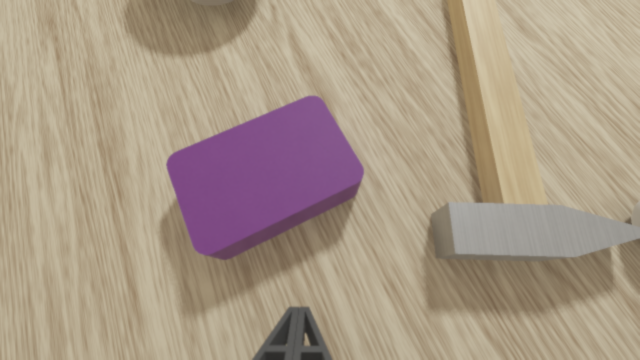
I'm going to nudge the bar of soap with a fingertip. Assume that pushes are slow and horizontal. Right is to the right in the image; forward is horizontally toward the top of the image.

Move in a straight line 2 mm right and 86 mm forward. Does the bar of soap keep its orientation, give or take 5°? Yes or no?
No

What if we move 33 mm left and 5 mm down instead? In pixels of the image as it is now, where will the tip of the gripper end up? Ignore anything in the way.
(224, 315)

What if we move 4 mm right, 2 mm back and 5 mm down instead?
(309, 322)

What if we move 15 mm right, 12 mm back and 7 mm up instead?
(335, 353)
